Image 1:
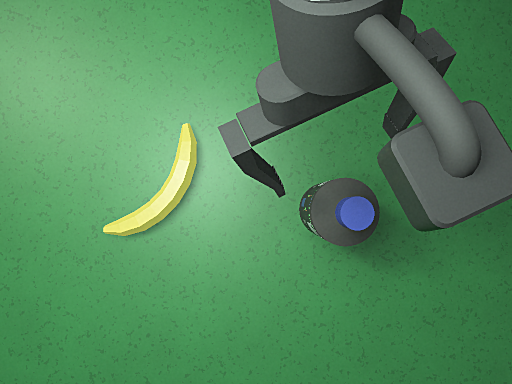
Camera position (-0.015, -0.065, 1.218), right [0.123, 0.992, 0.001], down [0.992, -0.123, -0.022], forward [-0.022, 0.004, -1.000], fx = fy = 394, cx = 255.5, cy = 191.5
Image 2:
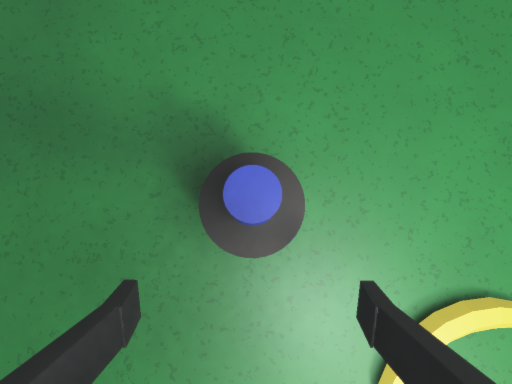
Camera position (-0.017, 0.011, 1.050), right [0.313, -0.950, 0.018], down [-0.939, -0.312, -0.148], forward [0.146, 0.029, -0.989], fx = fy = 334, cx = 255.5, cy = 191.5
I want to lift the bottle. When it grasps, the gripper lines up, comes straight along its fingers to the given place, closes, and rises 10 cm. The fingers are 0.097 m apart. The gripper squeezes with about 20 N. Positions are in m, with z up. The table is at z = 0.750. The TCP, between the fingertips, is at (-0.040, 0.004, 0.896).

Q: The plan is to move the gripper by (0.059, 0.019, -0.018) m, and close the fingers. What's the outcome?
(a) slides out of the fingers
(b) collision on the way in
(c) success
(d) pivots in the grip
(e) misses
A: c

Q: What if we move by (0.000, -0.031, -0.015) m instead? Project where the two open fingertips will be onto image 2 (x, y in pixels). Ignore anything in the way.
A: (210, 314) and (408, 314)

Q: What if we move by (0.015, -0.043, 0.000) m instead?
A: (244, 295) and (459, 296)

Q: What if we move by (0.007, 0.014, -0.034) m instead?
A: (141, 266) and (318, 267)

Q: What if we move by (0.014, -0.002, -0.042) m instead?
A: (175, 262) and (343, 262)
